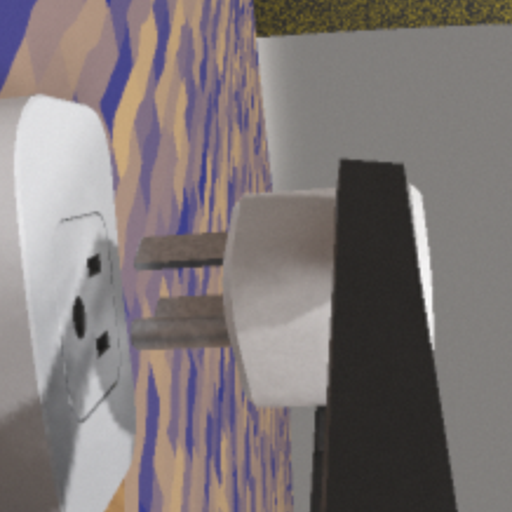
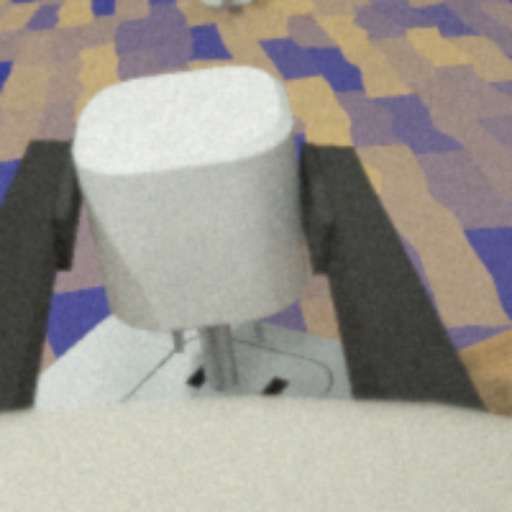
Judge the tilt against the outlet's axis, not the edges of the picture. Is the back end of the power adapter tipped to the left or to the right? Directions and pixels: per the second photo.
left
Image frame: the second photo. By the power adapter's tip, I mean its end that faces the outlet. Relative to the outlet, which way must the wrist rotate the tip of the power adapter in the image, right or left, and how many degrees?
Left, 2.5 degrees
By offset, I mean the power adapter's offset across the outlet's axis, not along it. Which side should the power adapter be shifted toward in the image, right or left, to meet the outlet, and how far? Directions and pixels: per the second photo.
Left, 0.7 mm
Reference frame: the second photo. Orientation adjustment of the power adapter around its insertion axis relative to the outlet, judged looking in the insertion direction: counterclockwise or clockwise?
clockwise
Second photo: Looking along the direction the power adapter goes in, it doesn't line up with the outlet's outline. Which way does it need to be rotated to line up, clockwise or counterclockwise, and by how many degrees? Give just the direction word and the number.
clockwise 32.8
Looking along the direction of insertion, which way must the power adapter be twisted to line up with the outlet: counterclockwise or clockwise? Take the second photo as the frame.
clockwise
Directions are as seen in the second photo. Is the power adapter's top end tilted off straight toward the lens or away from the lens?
Toward the lens, 3.8 degrees.
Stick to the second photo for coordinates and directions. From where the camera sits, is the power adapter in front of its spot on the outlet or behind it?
behind
